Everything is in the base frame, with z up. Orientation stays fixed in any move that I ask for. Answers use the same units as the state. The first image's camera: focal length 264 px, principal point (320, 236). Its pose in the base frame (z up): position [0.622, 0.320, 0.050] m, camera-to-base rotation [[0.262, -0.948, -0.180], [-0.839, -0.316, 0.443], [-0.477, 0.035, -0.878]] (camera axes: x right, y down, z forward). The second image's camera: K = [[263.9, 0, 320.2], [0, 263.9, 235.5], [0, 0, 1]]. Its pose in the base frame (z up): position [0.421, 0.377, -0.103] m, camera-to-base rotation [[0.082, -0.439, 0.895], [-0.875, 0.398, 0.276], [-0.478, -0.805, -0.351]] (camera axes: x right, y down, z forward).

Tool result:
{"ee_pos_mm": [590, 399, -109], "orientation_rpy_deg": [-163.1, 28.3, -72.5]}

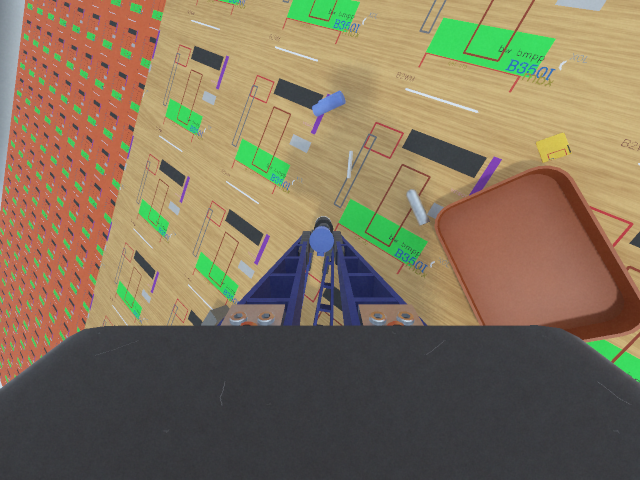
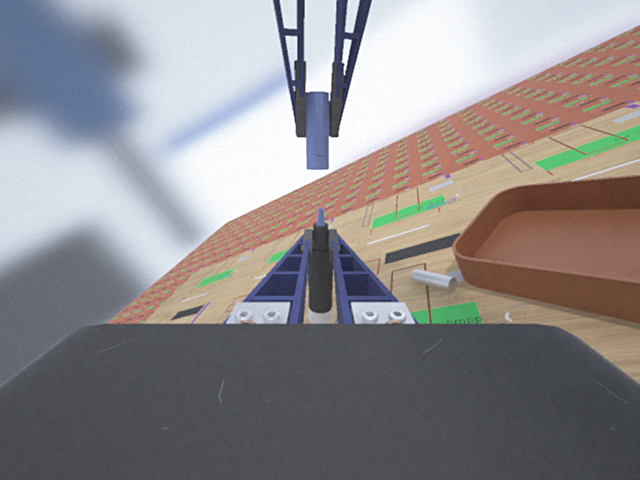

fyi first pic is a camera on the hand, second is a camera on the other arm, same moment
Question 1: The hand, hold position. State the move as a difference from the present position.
[0, 0, 0]

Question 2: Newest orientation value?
[-163.1, 28.3, -72.5]
